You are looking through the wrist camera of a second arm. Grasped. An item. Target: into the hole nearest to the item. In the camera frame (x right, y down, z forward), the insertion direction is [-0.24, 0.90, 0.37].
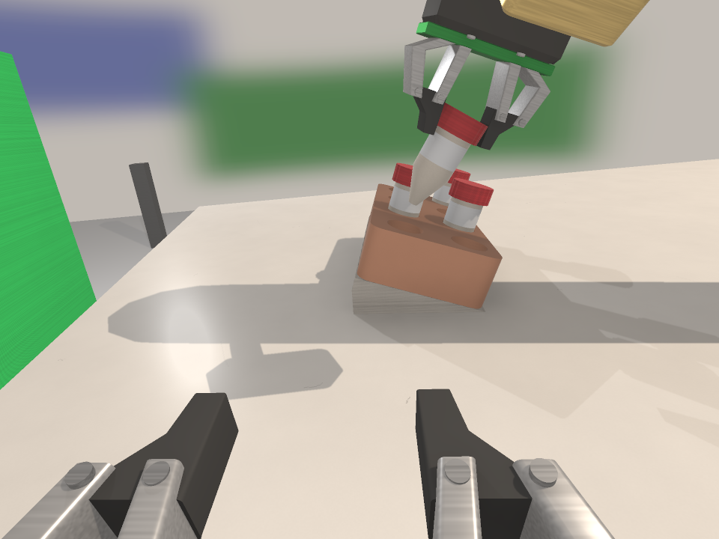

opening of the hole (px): (405, 226)
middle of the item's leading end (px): (412, 203)
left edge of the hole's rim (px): (387, 221)
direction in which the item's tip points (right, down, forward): [-0.44, 0.78, 0.45]
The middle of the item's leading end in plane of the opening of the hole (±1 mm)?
no
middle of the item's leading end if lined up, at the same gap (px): (412, 203)
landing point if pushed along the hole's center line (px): (405, 226)
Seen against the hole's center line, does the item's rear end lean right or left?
right
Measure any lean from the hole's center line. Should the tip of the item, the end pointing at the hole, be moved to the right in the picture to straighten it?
Yes
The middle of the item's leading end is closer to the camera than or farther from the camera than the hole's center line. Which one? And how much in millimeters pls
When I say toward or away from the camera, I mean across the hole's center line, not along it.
Can't tell exactly from this view: probably between 9.0 mm closer and 5.0 mm farther. A closer look or another angle would help.
